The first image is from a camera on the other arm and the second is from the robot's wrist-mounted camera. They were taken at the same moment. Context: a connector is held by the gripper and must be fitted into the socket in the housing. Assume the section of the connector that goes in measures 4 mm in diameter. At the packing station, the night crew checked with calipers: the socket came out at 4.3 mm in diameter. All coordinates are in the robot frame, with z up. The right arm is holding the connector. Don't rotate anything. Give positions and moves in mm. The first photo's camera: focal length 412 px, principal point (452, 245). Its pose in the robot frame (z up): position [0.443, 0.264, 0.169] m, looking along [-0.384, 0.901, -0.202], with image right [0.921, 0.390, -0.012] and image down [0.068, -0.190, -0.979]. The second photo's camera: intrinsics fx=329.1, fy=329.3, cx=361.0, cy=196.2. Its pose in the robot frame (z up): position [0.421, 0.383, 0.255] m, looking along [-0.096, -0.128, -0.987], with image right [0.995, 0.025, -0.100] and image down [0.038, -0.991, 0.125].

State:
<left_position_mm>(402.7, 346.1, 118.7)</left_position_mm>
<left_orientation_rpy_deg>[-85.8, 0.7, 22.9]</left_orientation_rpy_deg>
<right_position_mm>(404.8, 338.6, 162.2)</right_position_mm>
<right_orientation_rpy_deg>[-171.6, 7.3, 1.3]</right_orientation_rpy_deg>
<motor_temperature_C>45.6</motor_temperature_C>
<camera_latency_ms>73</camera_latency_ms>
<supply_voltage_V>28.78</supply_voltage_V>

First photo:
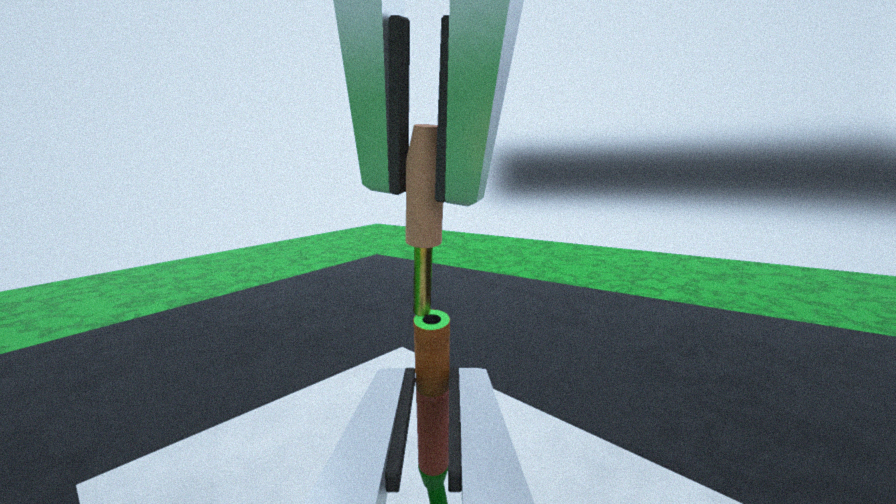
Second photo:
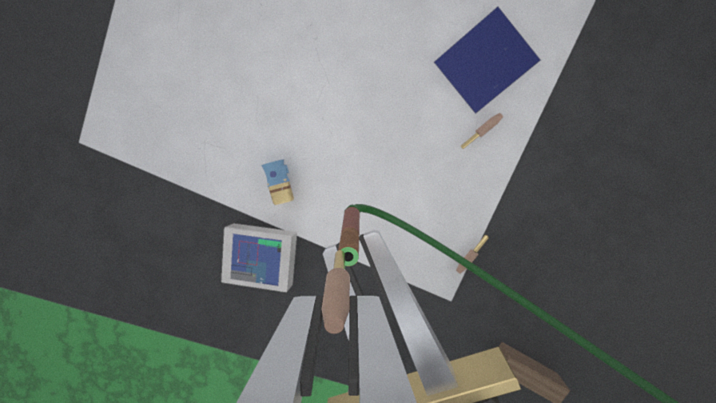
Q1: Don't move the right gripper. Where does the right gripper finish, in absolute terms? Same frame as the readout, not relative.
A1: (404.8, 338.6, 162.2)
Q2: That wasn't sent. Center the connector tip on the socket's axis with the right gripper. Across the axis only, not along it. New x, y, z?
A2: (407.8, 337.6, 161.7)
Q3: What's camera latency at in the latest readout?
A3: 73 ms
